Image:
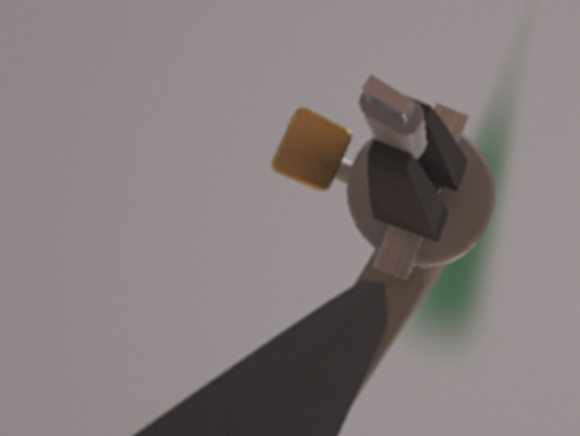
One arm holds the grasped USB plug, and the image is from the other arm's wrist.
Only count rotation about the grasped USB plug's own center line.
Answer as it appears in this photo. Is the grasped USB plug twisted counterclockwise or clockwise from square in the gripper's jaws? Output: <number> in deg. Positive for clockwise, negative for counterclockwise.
+10
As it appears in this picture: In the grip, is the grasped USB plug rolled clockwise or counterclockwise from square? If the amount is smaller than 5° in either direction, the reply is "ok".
clockwise
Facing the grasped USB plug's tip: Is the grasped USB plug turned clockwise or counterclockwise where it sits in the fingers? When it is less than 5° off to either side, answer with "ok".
clockwise
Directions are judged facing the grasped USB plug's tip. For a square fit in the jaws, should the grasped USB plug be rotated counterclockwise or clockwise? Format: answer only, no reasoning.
counterclockwise
